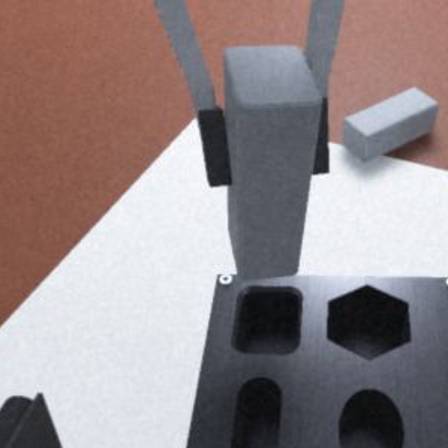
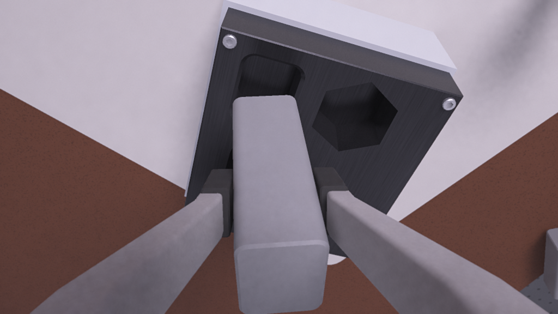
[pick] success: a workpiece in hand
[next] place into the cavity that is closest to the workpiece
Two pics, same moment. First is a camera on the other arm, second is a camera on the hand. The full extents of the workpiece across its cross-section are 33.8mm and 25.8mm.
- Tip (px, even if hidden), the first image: [262, 250]
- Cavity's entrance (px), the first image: [267, 318]
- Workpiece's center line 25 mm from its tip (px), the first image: [264, 203]
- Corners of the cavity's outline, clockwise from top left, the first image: [242, 288], [299, 289], [295, 351], [233, 349]
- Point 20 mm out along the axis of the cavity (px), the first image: [264, 292]
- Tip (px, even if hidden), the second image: [264, 129]
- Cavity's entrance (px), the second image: [265, 95]
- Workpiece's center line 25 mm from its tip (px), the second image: [269, 167]
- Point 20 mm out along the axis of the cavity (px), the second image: [263, 116]
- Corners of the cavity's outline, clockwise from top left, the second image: [246, 54], [304, 71], [282, 130], [230, 117]
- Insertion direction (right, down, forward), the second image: [0.04, -0.62, 0.78]
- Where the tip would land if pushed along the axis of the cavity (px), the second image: [270, 84]
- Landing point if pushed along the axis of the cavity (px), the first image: [270, 307]

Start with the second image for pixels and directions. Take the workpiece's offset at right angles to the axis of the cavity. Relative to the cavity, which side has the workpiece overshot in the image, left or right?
Right

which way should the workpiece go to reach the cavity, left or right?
left

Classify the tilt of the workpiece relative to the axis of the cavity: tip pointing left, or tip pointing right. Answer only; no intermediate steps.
Left

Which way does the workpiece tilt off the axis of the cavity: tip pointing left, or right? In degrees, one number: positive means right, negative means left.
-8

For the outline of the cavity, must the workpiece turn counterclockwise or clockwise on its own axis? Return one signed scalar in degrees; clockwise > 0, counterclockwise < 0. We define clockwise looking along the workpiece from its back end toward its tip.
+16

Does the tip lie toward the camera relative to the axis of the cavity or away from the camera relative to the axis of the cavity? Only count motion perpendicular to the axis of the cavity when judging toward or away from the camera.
Toward

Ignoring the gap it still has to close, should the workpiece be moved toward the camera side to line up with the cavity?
No
